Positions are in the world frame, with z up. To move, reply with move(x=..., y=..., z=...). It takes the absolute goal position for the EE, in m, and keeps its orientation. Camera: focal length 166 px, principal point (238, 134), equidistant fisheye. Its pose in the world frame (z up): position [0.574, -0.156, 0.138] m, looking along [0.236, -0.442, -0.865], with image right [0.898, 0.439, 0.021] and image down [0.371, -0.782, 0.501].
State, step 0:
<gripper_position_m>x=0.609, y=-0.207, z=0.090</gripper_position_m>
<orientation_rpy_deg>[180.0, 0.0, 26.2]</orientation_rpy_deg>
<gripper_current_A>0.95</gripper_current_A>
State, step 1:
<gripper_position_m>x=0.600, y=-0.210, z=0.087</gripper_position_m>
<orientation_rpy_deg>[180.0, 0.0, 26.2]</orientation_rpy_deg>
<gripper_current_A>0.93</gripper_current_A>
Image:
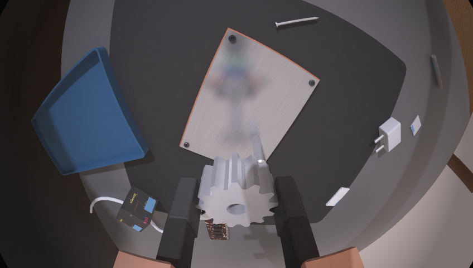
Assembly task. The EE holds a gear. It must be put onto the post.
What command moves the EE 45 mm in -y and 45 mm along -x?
move(x=0.555, y=-0.255, z=0.087)
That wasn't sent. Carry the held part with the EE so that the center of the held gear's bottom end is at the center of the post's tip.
move(x=0.626, y=-0.222, z=0.051)
